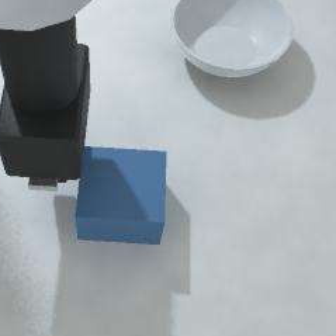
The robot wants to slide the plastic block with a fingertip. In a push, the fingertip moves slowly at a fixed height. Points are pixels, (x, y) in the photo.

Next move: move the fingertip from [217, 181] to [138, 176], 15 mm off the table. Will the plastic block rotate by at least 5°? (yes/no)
yes
